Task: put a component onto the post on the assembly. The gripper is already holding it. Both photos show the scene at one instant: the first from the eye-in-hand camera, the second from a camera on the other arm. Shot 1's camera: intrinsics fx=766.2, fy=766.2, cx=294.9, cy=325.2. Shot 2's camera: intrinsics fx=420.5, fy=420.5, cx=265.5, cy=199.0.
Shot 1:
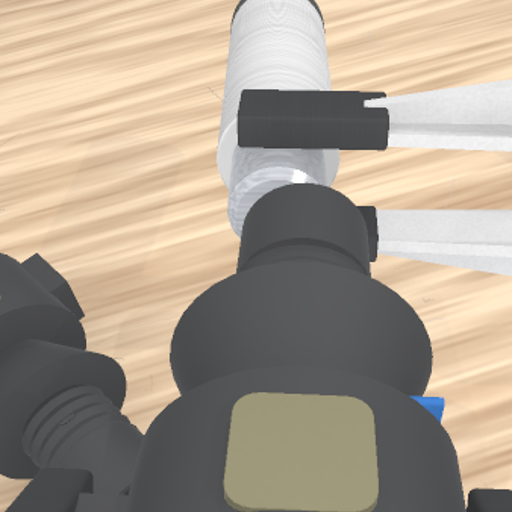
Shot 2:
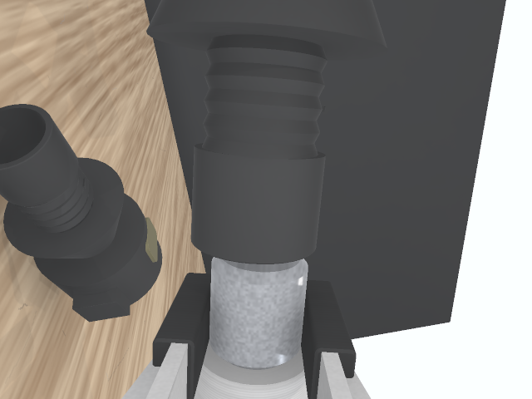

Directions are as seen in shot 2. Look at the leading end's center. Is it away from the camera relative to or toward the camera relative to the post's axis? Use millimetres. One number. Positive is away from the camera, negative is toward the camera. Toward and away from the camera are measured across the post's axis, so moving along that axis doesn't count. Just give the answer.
-6

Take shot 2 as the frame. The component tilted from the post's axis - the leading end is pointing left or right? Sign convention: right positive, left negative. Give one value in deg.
-0.7

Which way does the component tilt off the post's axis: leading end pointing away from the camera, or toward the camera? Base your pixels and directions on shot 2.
toward

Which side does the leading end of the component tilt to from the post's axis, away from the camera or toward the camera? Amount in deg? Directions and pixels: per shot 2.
toward, 2.6 degrees
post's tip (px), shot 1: (278, 217)
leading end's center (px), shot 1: (304, 237)
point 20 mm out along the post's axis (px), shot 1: (279, 272)
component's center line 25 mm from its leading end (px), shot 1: (302, 310)
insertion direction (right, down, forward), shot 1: [-0.02, -0.66, 0.75]
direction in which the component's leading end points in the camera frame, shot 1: [0.03, -0.65, 0.76]
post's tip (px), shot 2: (260, 254)
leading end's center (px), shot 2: (253, 241)
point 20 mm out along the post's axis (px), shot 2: (265, 171)
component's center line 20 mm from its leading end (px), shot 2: (260, 150)
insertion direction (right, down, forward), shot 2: [-0.06, 0.96, 0.26]
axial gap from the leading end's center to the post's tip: 5 mm
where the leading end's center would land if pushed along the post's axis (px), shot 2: (252, 264)
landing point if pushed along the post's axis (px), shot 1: (303, 223)
